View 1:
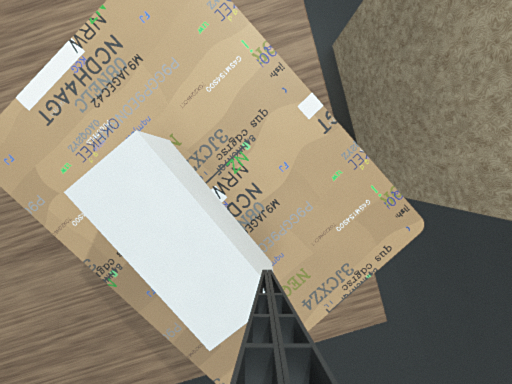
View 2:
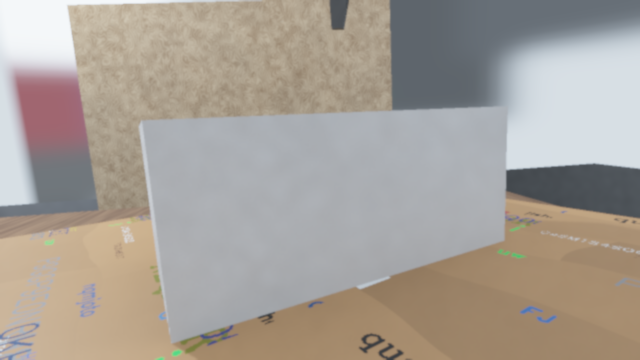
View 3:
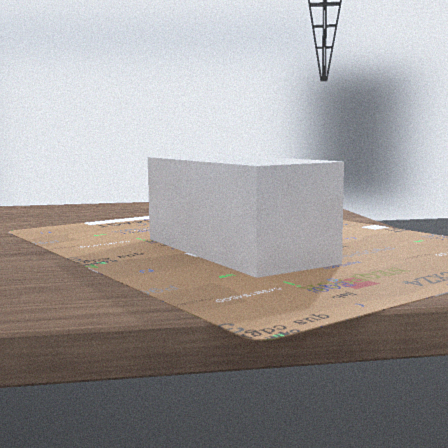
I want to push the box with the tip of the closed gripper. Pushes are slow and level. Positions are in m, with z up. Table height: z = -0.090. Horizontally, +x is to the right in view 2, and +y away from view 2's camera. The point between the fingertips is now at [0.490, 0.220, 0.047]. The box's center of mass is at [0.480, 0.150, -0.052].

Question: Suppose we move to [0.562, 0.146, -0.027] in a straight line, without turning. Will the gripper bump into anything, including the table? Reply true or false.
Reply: true
